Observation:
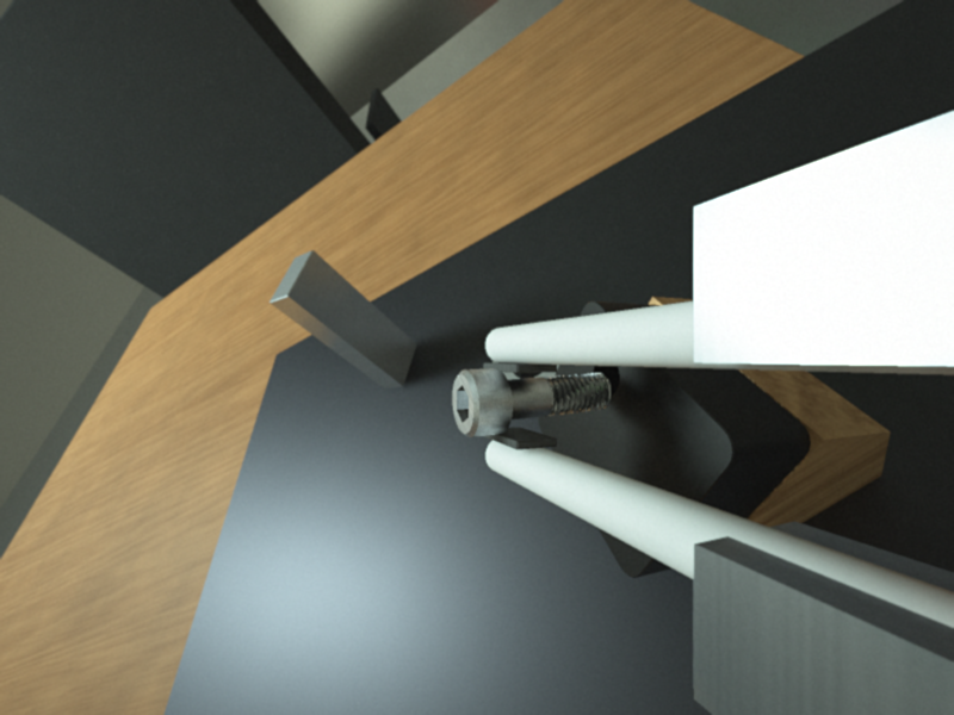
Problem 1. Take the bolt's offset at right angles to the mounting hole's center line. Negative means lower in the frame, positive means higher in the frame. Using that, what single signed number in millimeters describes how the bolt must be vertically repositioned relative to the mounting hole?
+4.9 mm
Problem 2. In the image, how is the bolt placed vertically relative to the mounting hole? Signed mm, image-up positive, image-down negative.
-4.9 mm
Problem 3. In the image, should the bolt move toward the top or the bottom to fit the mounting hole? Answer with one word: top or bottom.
top
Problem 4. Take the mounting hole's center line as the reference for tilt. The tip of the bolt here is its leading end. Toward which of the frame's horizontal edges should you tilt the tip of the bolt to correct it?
Toward the bottom edge
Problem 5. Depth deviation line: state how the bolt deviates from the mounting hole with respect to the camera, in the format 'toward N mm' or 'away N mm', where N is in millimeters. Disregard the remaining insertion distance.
toward 3.8 mm
